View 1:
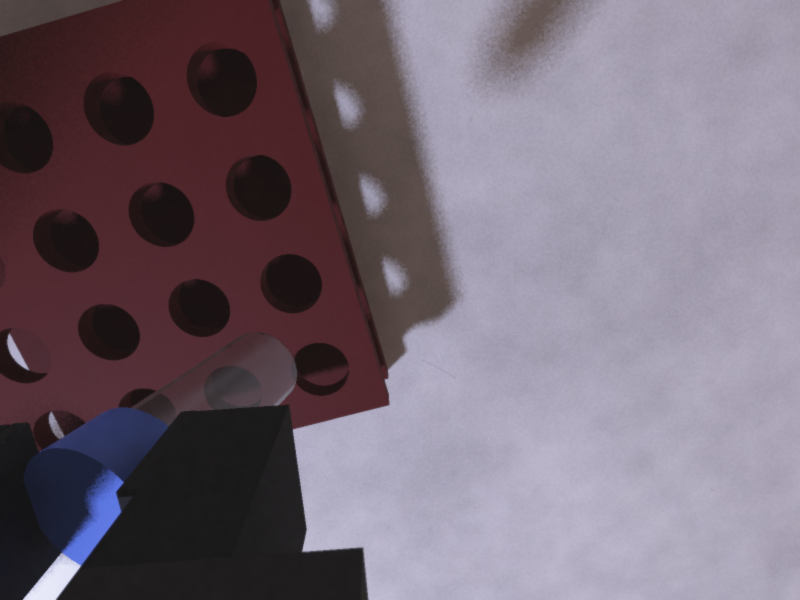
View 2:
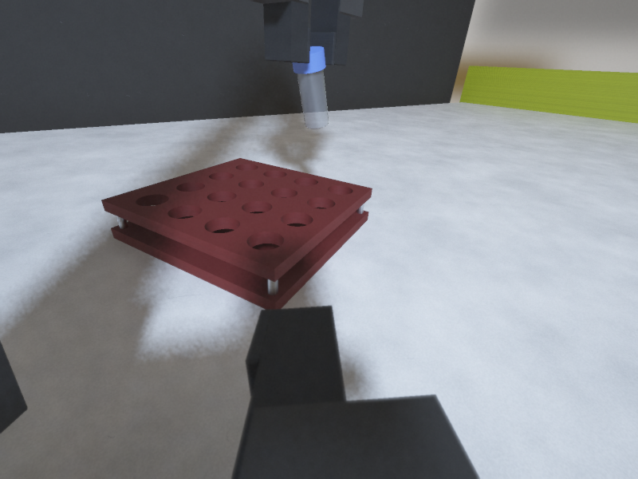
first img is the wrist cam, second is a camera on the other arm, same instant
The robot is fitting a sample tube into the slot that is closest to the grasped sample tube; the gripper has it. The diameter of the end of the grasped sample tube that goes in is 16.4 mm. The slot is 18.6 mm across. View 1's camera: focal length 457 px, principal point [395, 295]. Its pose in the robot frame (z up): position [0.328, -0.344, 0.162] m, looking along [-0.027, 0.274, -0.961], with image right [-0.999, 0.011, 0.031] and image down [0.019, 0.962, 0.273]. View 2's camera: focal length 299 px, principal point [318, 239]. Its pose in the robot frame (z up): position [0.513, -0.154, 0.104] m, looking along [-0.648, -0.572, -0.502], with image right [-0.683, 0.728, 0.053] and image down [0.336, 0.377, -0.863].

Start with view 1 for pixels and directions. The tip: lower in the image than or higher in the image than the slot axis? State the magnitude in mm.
7.3 mm lower

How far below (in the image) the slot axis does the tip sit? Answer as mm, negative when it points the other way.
+7.3

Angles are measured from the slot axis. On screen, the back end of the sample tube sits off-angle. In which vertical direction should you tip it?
Up

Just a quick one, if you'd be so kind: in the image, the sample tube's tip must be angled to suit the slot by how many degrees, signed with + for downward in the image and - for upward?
+2°

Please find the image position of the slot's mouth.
[291, 284]

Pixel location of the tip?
[264, 365]

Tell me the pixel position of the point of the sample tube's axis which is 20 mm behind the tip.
[205, 414]

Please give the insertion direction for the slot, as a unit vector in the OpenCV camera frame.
[-0.03, -0.27, 0.96]

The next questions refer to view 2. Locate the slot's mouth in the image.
[306, 181]

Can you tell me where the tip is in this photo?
[317, 124]

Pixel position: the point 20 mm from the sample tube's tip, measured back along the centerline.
[313, 94]

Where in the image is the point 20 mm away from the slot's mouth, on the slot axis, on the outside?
[306, 155]

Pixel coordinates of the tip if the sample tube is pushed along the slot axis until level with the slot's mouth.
[314, 183]

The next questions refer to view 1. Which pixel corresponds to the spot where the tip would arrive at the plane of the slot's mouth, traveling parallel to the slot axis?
[298, 307]
